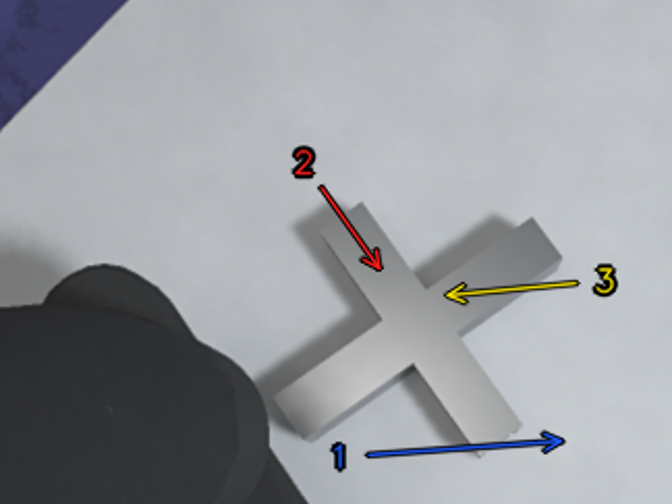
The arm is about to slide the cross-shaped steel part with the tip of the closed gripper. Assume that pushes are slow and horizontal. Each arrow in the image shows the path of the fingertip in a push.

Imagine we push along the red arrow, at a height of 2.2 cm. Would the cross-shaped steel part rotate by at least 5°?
No.
